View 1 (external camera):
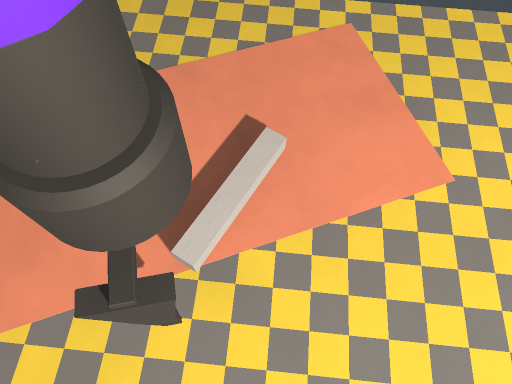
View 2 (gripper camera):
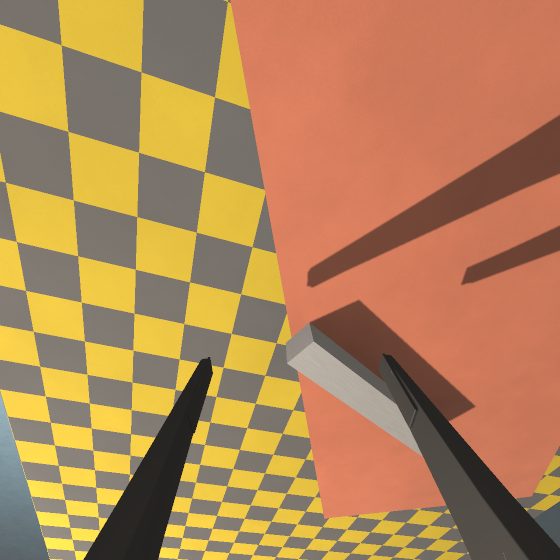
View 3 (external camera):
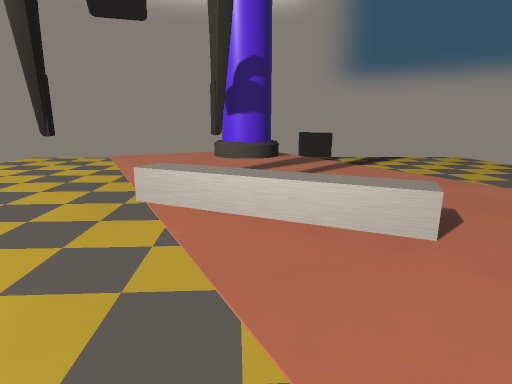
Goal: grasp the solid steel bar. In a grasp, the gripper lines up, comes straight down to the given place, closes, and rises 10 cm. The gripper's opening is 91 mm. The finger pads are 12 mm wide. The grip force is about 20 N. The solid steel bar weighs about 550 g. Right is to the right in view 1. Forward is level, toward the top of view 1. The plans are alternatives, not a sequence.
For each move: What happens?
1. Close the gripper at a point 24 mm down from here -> A finger catches its edge, and pushes it aside.
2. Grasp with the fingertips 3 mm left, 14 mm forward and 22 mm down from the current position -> It slips out as the fingers close.
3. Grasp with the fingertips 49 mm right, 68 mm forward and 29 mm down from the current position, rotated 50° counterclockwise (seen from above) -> It's held firmly, and lifts cleanly.
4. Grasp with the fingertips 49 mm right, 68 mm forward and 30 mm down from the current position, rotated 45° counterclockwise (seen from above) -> It's held firmly, and lifts cleanly.
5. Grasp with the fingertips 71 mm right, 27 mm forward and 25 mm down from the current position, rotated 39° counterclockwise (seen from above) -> A finger hits the solid steel bar on the way in.
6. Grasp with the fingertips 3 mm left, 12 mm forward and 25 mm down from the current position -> It slips out as the fingers close.
